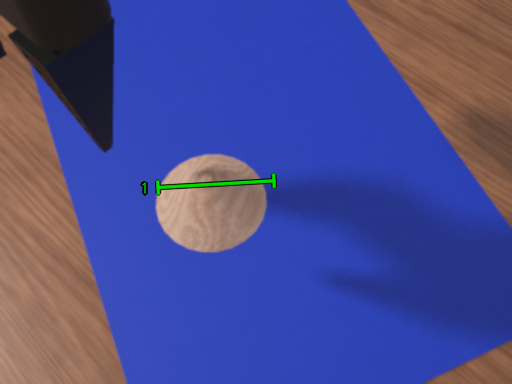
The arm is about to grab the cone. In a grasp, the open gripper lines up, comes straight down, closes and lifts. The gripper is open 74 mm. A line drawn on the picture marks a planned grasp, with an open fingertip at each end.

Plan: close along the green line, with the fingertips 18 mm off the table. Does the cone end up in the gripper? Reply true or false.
false

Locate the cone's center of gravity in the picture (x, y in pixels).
[210, 195]
